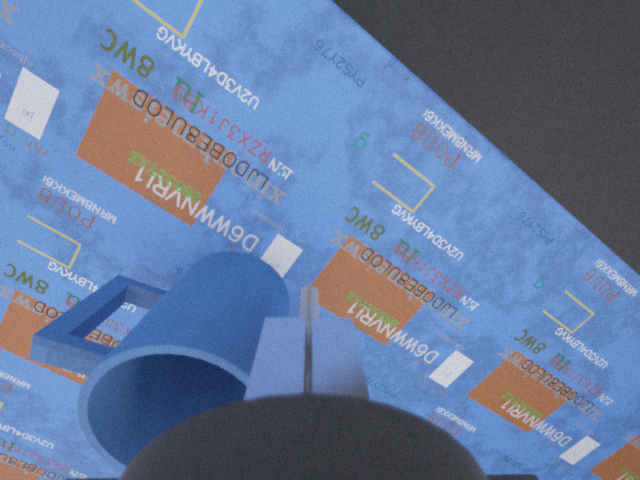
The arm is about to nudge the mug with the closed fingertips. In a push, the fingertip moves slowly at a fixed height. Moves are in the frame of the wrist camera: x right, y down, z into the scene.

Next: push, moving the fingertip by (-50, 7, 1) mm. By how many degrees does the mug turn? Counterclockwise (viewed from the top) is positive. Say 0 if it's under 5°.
14

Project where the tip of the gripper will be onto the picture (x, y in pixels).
(203, 317)

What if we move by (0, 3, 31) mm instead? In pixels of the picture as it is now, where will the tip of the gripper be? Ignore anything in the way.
(311, 296)

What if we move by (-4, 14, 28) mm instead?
(303, 317)

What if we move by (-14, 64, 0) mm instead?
(278, 441)

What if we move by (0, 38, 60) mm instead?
(312, 341)

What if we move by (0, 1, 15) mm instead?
(310, 298)

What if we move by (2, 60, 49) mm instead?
(315, 381)
